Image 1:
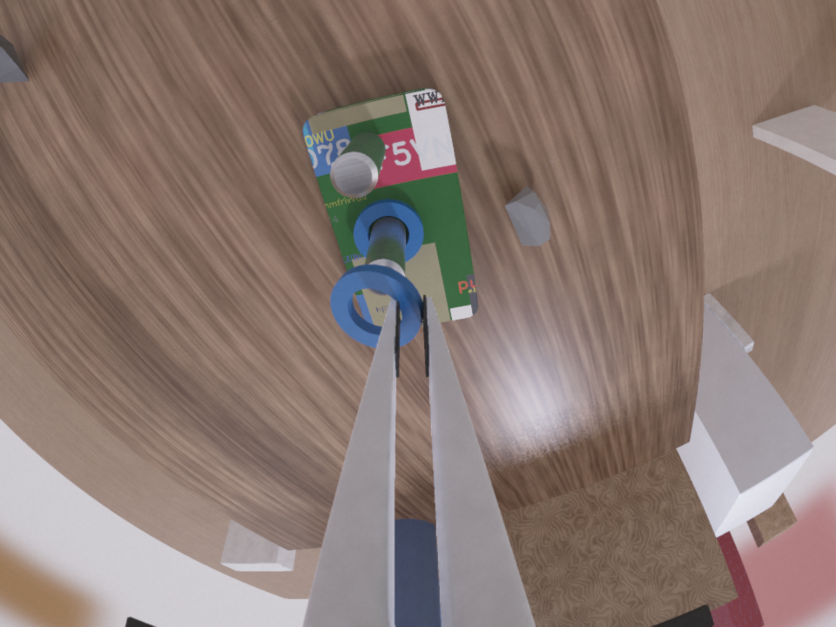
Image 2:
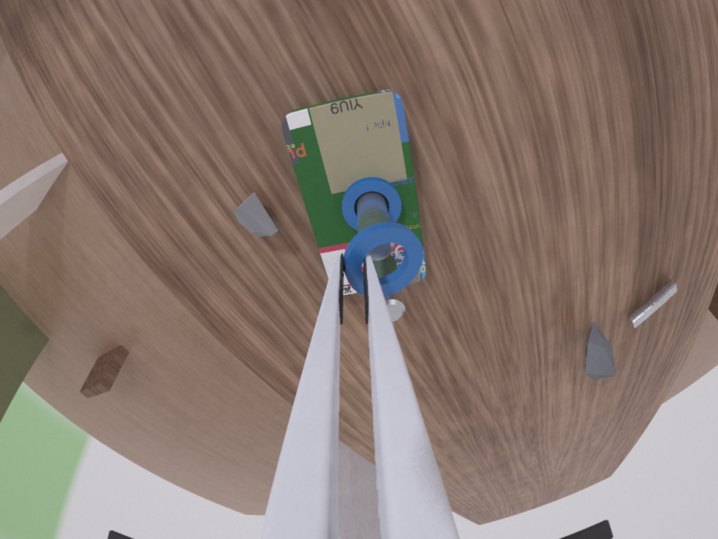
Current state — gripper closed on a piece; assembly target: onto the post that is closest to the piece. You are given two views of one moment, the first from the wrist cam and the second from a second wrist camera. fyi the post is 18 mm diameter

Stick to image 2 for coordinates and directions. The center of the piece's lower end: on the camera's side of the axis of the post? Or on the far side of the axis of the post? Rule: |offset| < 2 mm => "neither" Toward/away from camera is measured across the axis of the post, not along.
Camera's side

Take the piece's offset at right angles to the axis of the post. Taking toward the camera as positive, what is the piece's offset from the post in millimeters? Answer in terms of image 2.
2.6 mm

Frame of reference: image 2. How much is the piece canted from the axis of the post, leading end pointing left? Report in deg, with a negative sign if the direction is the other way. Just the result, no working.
+14.0
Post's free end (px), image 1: (383,280)
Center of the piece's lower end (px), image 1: (378,304)
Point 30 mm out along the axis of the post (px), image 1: (378,324)
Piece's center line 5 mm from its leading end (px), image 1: (374,312)
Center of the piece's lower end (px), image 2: (381,258)
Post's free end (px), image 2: (376,247)
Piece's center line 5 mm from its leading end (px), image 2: (385,263)
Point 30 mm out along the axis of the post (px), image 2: (381,285)
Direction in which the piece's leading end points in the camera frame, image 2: [-0.27, -0.55, 0.79]
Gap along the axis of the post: 13.5 mm
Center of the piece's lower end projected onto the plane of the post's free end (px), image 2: (379,242)
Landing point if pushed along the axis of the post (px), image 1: (380,286)

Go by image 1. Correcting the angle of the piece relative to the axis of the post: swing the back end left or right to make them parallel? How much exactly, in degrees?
13.7 degrees right

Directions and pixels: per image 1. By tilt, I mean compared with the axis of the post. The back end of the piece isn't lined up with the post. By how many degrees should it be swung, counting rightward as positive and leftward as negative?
+13.7°

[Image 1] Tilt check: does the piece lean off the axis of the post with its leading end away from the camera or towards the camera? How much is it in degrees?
3.1 degrees towards

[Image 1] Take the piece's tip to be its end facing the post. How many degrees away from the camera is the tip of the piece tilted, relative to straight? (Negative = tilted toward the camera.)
-3.1°
